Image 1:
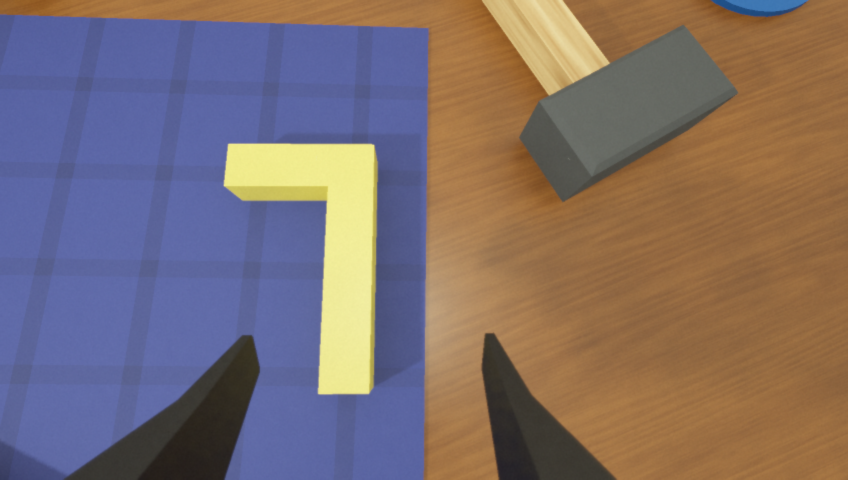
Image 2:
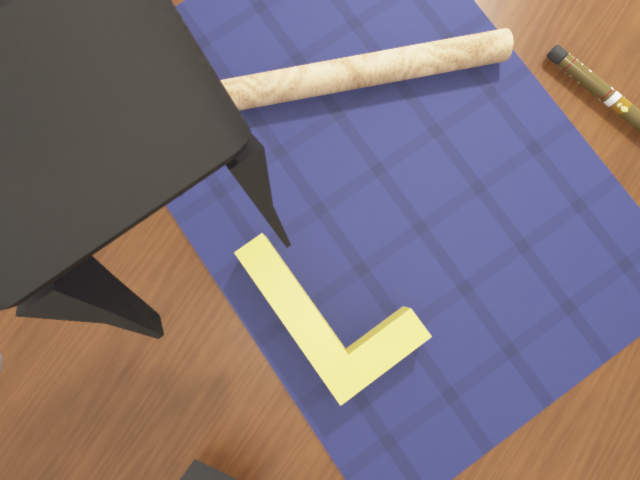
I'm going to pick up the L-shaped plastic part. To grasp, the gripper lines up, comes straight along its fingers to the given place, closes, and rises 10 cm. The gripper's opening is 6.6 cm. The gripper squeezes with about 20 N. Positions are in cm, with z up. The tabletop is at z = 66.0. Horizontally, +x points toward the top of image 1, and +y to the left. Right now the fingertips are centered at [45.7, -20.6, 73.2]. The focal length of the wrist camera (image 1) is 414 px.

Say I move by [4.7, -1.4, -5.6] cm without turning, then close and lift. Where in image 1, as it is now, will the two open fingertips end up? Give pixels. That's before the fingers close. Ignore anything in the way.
[342, 239] and [489, 238]

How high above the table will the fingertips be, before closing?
1.6 cm

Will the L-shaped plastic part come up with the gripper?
No

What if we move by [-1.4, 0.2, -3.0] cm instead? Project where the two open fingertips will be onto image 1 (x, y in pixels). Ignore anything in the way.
[279, 388] and [465, 385]

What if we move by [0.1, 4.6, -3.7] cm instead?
[167, 346] and [344, 345]

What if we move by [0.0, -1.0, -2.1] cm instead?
[307, 349] and [500, 347]

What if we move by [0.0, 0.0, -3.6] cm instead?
[291, 348] and [467, 346]

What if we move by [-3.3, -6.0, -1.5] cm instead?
[458, 459] and [665, 455]

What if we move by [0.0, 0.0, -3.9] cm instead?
[293, 347] and [466, 345]

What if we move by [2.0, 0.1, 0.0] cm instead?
[261, 282] and [479, 281]

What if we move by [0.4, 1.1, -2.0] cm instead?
[245, 336] and [440, 334]
